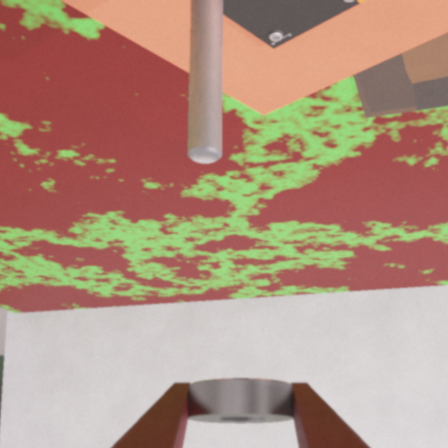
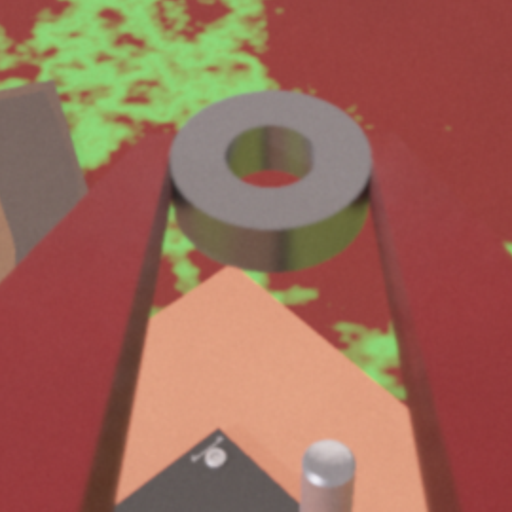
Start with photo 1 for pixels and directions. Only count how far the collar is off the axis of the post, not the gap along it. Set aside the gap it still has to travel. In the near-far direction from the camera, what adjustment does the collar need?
Move it farther from the camera.

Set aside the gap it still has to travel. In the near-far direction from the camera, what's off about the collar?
It's too near the camera.

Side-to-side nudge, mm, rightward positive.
-9 mm

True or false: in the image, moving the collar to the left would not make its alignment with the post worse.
True

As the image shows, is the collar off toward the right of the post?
Yes
